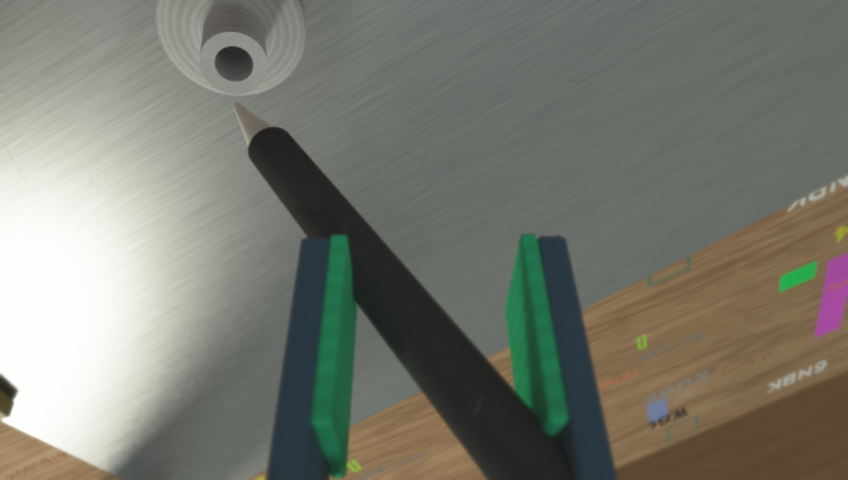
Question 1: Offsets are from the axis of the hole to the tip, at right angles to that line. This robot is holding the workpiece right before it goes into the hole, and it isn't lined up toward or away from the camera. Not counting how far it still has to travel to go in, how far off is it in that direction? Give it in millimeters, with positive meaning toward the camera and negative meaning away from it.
-2.8 mm

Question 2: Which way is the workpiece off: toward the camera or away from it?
Away from the camera, 2.8 mm.

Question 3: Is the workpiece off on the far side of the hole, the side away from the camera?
Yes

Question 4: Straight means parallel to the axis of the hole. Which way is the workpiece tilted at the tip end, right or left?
Left
